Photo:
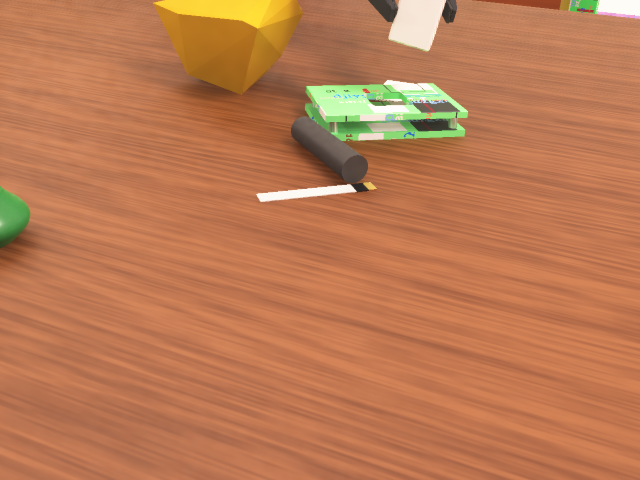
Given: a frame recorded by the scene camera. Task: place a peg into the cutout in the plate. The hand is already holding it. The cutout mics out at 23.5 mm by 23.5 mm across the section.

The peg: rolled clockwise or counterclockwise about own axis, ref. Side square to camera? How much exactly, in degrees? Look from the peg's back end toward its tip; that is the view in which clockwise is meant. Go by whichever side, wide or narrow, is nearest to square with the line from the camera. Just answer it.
Clockwise, 3°
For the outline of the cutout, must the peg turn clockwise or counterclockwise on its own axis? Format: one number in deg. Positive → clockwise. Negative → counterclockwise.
-26
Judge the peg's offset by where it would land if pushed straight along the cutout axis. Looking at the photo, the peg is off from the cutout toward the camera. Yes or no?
No
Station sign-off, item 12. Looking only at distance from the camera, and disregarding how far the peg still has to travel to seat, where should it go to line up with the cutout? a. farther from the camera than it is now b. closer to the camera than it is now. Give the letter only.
b
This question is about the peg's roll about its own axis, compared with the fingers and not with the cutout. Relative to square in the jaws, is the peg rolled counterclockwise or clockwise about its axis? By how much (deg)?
Clockwise, 26°
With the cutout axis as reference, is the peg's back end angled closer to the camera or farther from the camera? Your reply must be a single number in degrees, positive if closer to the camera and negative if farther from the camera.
-2
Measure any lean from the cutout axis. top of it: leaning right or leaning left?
right
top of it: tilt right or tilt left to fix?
left
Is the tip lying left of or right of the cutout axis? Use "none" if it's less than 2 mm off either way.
Right
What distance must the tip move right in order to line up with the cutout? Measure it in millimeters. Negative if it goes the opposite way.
-9.2
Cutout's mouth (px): (387, 99)
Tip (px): (410, 42)
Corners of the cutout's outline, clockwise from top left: (362, 93), (401, 92), (414, 104), (373, 106)
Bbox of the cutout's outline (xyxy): [362, 92, 414, 106]
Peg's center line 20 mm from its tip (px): (421, 5)
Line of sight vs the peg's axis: 80°
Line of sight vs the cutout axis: 73°
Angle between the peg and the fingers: 72°
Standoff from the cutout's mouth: 30.0 mm
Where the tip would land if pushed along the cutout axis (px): (404, 95)
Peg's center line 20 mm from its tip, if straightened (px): (413, 4)
